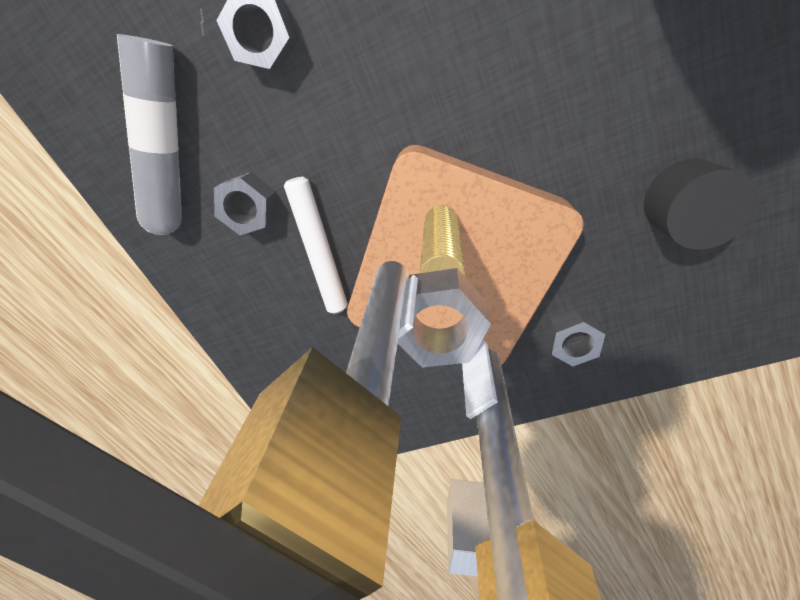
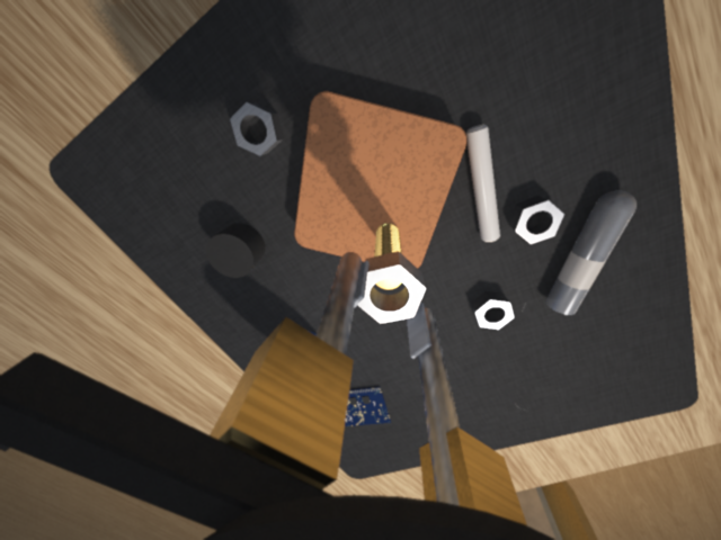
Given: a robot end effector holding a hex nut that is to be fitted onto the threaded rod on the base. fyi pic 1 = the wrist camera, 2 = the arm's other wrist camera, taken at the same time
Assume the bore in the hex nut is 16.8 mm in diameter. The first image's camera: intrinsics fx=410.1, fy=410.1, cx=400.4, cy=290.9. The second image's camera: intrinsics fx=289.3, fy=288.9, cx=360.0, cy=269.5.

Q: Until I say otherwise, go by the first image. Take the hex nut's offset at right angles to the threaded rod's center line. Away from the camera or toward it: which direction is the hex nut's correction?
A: Toward the camera.
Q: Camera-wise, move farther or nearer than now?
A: Nearer
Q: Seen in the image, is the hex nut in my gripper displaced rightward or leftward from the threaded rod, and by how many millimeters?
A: Leftward, 1.0 mm
